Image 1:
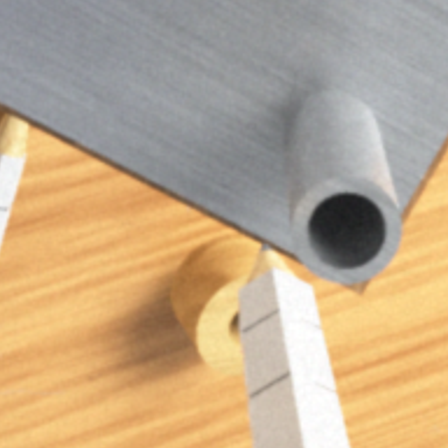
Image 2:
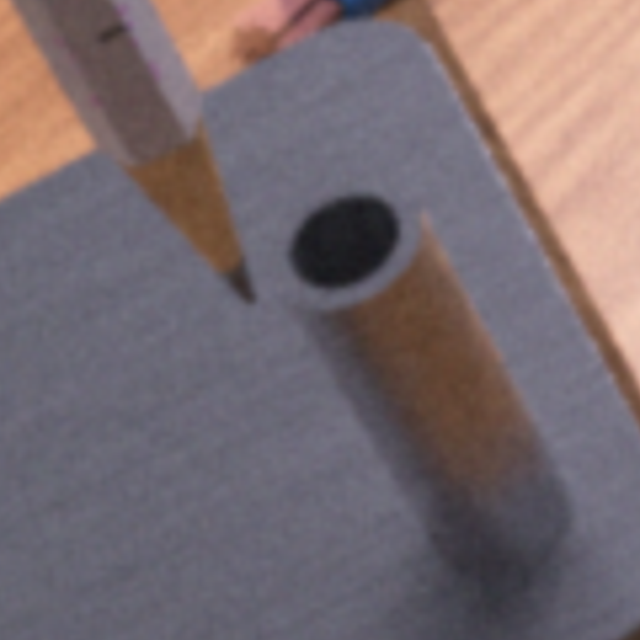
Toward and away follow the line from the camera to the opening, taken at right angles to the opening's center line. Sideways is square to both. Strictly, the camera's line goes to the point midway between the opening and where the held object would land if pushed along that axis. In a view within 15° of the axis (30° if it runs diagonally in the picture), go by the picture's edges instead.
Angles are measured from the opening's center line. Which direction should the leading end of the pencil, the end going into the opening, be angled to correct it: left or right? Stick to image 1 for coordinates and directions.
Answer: right

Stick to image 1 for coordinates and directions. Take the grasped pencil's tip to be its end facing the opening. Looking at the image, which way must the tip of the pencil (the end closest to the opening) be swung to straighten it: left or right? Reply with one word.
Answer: right

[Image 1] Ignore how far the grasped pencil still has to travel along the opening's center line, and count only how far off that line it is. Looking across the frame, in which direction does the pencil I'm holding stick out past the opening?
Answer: To the left.

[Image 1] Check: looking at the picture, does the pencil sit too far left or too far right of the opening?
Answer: Too far left
